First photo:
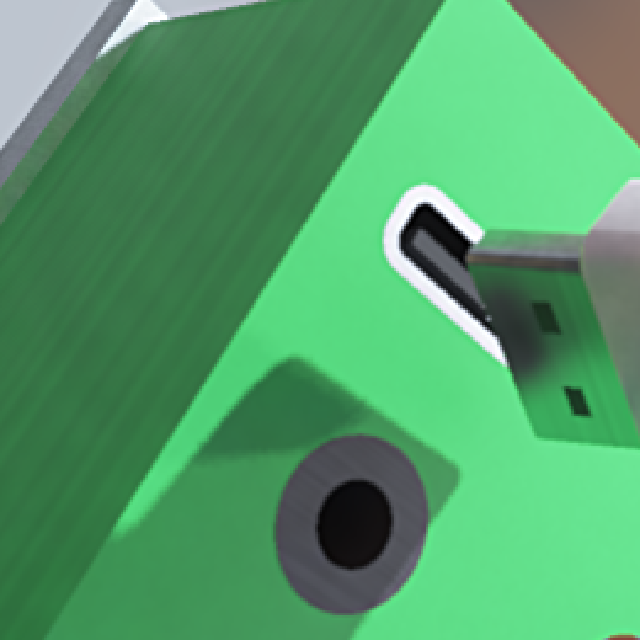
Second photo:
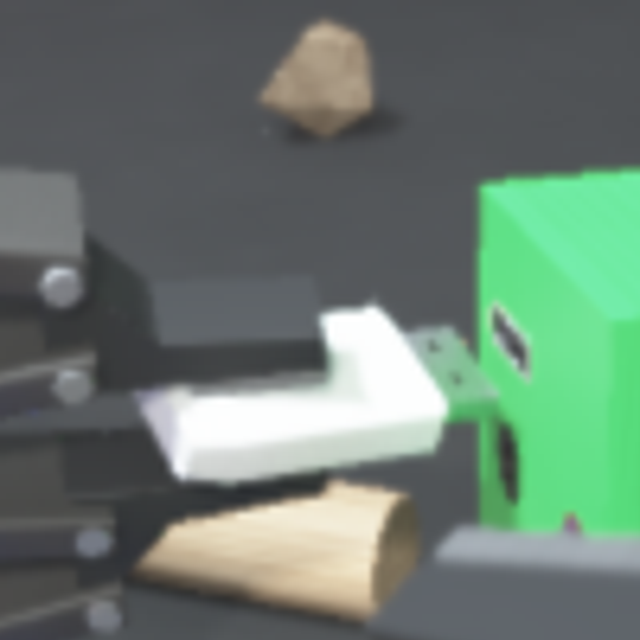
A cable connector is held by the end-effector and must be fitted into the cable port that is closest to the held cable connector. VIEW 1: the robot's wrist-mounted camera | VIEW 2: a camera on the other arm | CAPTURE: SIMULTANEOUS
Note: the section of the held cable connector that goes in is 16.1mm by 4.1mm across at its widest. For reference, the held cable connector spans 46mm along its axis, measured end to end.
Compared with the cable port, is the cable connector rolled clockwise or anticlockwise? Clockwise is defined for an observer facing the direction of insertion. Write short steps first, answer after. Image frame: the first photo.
Across its tip, its midline runs from [476, 238] to [549, 427]
Matched to the cable port, that would run from [458, 265] to [564, 400]
So it's rolled about 18° clockwise
So: Clockwise

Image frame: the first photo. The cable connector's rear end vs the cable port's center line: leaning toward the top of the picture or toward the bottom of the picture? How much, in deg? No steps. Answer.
4° down

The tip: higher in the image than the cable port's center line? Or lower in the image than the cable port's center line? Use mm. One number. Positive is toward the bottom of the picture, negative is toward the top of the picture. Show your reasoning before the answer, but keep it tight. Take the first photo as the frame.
Tip at [514, 336], cable port at [485, 291]
Gap along the axis ≈ 5.6 mm
Pushed straight in, it lands at [460, 336]
Its miss has a component of 44.5 px toward the bottom of the picture
Scale that way ≈ 14.31 px/mm
Offset = 44.5 / 14.31 = 3.1 mm
So: 3.1

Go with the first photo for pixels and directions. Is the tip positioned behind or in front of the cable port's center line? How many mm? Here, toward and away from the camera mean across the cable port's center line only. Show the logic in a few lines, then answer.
The first photo: tip at [514, 336], cable port at [485, 291]
The second photo: tip at [471, 370], cable port at [510, 340]
Let g be the gap along the axis, d the offset away from the first photo's camera, and s the offset downward in the first photo
s ≈ 3.1 mm
In the first photo it looks 1.8 mm out along the axis: 0.64 g + 0.77 d - 0.01 s = 1.8
In the second photo it looks 5.8 mm out along the axis: 0.96 g - 0.27 d - 0.06 s = 5.8
Solving: g = 5.6 mm, d = -2.3 mm
So: 2.3 mm in front

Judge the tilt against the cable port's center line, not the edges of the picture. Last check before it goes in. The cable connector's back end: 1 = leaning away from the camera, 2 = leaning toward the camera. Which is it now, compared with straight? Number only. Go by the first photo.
1

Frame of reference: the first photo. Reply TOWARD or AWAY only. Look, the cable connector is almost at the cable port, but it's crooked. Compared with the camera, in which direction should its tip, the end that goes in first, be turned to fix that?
AWAY
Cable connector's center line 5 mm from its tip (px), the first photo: [577, 341]
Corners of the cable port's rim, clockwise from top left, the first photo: [421, 193], [570, 332], [544, 383], [390, 245]
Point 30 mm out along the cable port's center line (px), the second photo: [296, 365]
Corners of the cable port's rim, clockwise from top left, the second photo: [493, 304], [529, 347], [528, 378], [493, 334]
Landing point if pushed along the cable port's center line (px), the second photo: [510, 366]
